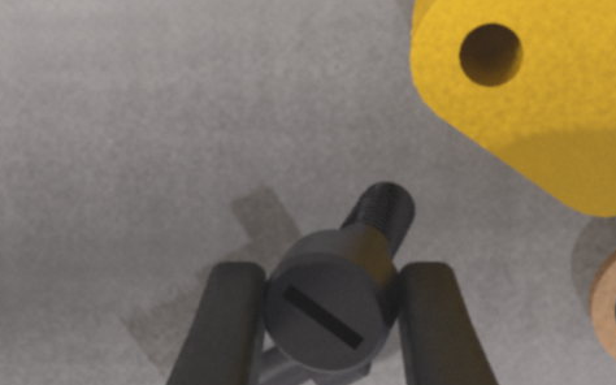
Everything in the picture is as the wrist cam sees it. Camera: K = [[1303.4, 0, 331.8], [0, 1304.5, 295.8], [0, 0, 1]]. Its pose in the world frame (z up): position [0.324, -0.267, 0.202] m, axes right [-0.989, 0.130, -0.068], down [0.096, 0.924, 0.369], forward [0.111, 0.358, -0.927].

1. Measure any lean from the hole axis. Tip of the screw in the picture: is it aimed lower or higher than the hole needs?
higher
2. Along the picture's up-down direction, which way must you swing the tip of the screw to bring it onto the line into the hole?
Downward
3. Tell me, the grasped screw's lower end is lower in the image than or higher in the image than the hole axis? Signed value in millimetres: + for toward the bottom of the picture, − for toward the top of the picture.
20
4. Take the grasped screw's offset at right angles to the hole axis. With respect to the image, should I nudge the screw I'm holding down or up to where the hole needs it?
up
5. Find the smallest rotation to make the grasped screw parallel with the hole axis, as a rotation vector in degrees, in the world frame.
[2, -11, 0]
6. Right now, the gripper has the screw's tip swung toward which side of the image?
Right
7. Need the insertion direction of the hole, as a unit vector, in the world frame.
[0.00, 0.00, -1.00]
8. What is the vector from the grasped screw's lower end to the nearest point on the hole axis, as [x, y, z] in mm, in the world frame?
[-15.6, -18.6, 0.0]
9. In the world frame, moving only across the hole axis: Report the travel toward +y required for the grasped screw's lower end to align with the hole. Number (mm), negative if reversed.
-19
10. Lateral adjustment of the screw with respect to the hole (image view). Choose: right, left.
Right
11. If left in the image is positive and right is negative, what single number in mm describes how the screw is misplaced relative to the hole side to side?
+13 mm
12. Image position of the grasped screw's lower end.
[387, 207]
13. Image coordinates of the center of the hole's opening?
[491, 55]
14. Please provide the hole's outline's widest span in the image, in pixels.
65 px
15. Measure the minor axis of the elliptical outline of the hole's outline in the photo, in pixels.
63 px
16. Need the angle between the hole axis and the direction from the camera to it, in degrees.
12°
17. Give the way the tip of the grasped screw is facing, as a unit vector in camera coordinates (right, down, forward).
[0.25, -0.42, 0.87]
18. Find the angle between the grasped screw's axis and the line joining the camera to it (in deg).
25°
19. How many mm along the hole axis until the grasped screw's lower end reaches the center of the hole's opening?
Hard to tell when looking along the axis: probably 0 to 5 mm. A side view would settle it.
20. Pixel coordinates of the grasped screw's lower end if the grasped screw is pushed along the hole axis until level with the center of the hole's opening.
[388, 203]
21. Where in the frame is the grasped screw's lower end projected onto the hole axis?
[491, 58]
